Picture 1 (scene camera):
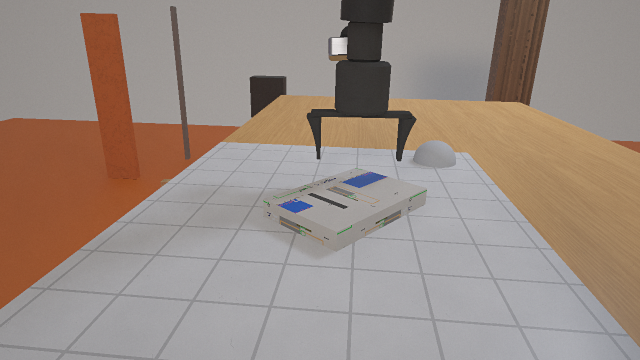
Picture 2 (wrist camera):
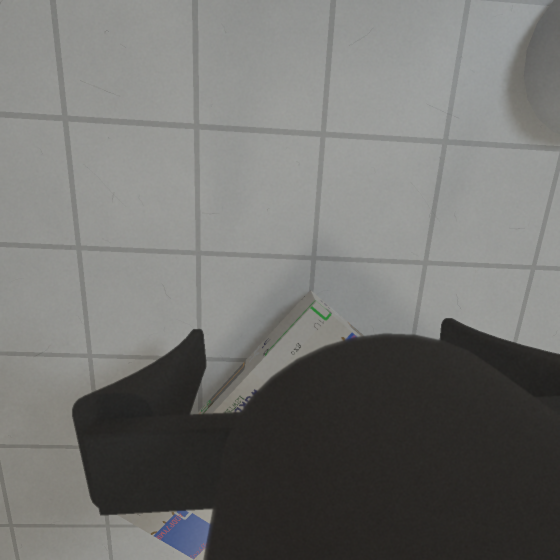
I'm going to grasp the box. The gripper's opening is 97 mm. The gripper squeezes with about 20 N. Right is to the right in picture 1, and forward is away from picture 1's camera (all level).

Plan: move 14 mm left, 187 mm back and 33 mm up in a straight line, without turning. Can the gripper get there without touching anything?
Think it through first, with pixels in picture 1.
Path of the gripper's tip: (358, 158) to (363, 186)
Height above the table: 36 mm to 69 mm
Nothing is in the way.
Answer: Yes
